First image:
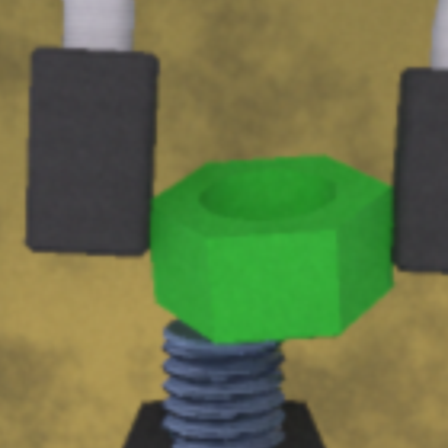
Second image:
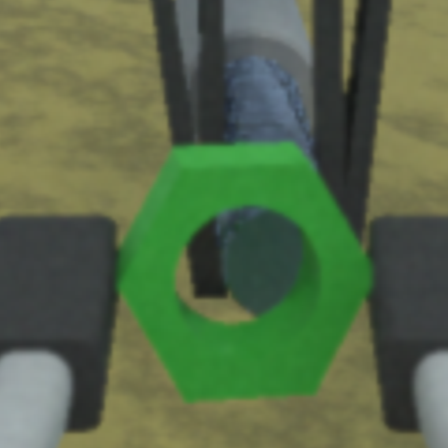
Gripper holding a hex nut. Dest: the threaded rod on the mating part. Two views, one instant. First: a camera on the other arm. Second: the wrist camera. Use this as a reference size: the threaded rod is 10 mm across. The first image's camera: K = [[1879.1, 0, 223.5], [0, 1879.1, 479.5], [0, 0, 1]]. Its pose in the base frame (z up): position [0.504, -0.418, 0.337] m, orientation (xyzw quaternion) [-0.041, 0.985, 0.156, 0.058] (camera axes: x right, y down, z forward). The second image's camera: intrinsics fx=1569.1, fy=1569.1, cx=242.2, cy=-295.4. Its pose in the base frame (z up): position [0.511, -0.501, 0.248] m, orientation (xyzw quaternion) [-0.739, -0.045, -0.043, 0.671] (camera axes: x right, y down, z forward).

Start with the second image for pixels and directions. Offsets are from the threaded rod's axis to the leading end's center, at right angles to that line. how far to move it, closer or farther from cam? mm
farther, 2.9 mm
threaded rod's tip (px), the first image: (223,326)
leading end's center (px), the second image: (234,251)
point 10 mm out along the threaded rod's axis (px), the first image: (223,201)
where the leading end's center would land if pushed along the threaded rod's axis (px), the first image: (274,334)
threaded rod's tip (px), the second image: (283,263)
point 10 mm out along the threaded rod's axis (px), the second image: (294,322)
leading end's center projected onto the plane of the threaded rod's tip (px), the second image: (232,236)

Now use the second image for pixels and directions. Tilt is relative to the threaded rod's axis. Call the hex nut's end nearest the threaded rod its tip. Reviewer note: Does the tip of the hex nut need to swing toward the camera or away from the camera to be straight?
The tip needs to swing 8.8° toward the camera.
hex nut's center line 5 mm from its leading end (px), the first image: (271,238)
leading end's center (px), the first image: (274,298)

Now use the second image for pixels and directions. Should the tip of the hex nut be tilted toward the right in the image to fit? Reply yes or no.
yes

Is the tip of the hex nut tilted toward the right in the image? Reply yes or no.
no
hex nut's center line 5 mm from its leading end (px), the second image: (242,268)

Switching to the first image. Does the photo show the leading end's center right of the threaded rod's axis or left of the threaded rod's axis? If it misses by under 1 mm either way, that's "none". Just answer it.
right
